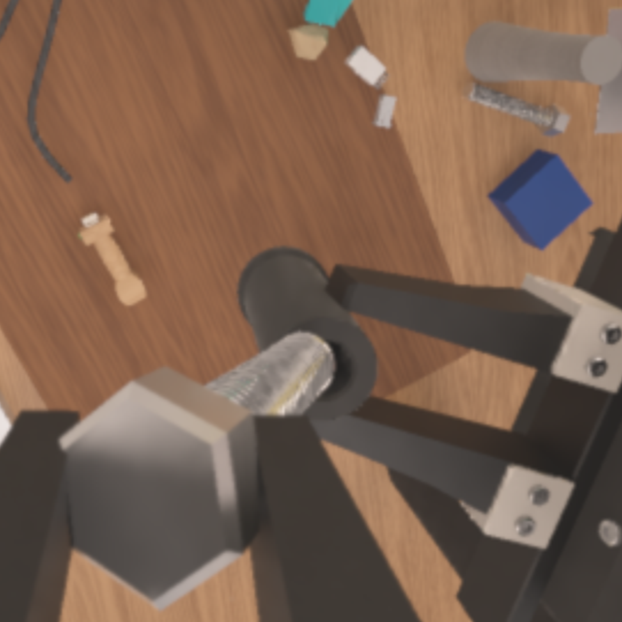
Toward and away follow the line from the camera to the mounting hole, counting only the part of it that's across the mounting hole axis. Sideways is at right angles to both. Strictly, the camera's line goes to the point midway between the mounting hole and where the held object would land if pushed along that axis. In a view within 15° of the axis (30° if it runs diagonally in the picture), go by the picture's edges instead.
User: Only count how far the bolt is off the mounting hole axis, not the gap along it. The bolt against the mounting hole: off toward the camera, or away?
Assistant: toward the camera

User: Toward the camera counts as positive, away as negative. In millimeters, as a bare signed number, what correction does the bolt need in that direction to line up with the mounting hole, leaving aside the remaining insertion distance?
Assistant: -5.0

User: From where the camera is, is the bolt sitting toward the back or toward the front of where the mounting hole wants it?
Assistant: front

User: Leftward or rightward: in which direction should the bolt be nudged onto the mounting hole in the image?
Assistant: Rightward

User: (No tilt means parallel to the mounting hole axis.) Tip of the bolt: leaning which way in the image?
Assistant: Right

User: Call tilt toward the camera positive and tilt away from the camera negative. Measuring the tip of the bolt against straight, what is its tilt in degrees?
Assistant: -22°
